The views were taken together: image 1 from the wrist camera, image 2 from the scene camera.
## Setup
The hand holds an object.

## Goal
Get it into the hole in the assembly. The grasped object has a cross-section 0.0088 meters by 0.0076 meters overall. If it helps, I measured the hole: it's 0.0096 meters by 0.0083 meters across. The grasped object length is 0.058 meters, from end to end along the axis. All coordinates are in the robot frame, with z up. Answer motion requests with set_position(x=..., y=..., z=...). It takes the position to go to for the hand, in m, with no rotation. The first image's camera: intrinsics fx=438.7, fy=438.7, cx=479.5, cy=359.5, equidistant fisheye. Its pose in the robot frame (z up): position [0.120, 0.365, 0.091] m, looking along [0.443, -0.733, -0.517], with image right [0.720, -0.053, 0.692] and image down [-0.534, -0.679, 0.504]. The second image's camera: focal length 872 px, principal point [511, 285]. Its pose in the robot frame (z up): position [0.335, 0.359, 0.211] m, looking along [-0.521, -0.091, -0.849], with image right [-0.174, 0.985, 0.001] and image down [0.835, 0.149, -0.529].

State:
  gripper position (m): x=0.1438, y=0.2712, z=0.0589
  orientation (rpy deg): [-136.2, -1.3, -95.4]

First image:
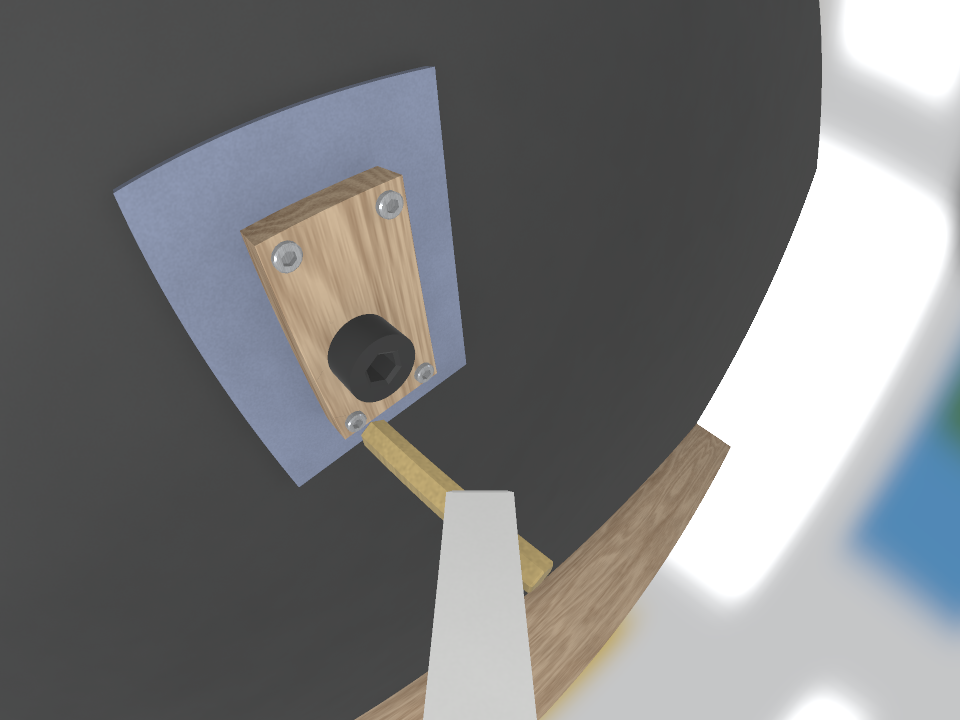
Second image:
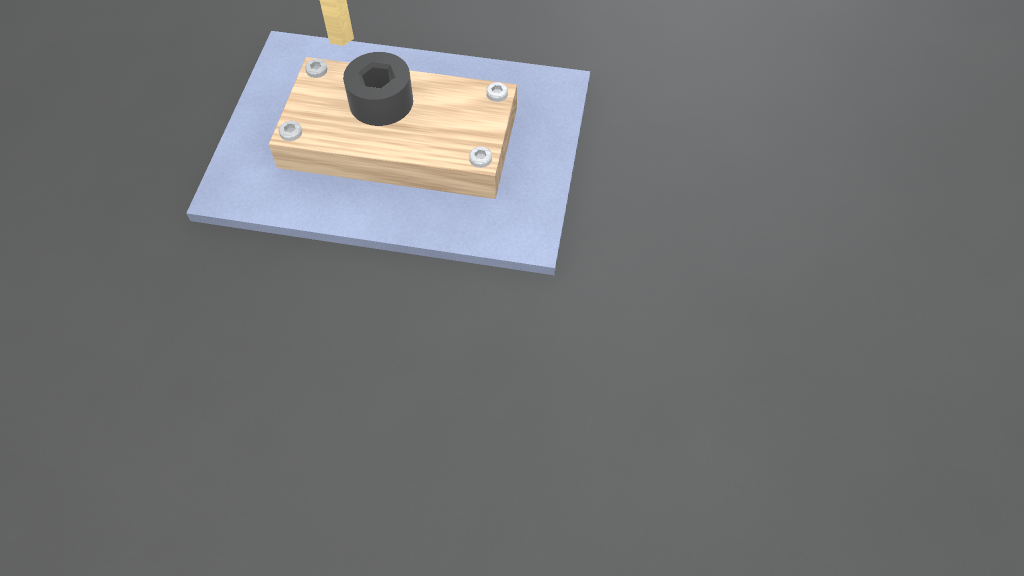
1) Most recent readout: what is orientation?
[-136.2, -1.3, -95.4]
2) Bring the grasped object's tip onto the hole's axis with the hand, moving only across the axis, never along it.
set_position(x=0.1540, y=0.2847, z=0.0589)
